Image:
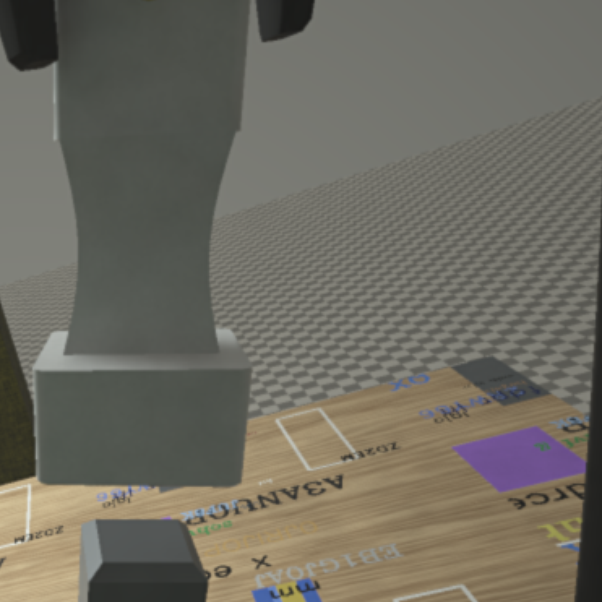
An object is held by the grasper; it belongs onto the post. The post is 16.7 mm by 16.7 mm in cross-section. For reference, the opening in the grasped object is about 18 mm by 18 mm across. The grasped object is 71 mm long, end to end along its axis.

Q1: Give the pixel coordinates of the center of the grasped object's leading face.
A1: [137, 453]
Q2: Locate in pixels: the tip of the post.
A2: [141, 539]
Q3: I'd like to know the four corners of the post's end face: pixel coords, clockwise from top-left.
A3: [95, 519], [177, 519], [193, 562], [102, 562]
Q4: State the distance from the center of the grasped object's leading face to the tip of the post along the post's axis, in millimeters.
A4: 14.6 mm
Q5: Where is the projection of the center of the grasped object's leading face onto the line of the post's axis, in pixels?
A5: [150, 447]
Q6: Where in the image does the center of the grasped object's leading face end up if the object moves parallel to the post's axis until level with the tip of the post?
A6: [130, 546]
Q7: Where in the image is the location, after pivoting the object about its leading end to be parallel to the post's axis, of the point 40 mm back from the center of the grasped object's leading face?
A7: [165, 108]
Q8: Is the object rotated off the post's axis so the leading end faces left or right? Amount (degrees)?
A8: Right, 3 degrees
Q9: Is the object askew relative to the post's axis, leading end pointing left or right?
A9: Right
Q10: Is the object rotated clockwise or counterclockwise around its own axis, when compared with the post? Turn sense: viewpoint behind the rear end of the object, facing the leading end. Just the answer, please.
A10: Clockwise
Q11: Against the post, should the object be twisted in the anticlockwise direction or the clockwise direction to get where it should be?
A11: anticlockwise
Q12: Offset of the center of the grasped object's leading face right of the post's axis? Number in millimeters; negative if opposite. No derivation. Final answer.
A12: -1.6
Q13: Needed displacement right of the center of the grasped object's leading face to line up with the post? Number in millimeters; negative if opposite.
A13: 1.6
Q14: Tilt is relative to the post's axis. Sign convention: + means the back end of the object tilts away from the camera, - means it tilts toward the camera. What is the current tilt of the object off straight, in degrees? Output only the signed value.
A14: +4
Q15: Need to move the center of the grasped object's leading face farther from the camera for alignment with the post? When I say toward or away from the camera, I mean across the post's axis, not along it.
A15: Yes
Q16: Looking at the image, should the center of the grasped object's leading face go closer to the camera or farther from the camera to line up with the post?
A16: Farther
